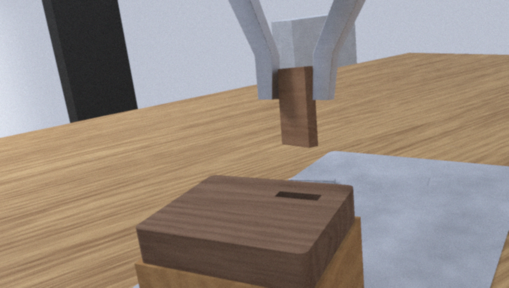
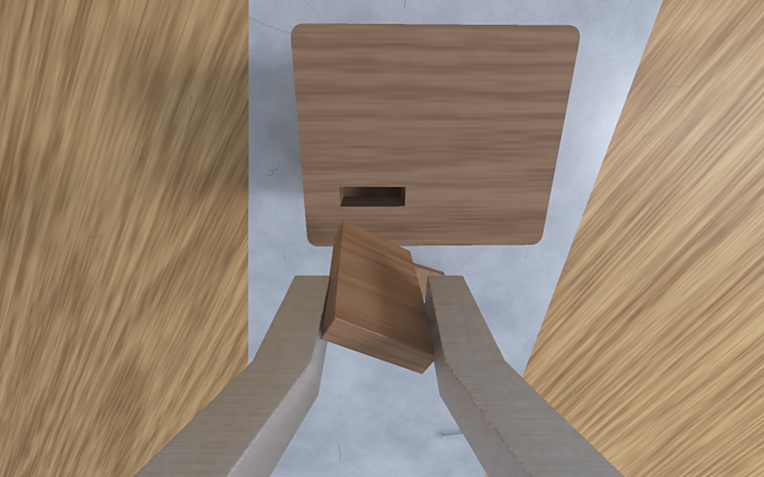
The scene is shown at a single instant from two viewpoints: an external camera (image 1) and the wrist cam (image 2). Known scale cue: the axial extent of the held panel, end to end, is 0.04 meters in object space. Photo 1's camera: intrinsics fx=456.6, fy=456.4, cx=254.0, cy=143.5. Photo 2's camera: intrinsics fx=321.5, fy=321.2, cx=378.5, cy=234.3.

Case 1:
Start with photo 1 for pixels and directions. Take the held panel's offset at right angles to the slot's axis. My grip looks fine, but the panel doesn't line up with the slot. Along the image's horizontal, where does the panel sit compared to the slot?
To the right of it.
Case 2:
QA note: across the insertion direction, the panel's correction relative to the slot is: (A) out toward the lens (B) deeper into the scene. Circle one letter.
A
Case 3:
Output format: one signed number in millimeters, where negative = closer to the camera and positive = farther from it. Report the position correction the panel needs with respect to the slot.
-8
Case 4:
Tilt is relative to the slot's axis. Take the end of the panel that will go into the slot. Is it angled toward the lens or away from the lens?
Toward the lens
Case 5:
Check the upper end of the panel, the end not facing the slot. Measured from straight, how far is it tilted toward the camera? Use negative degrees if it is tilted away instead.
-8°
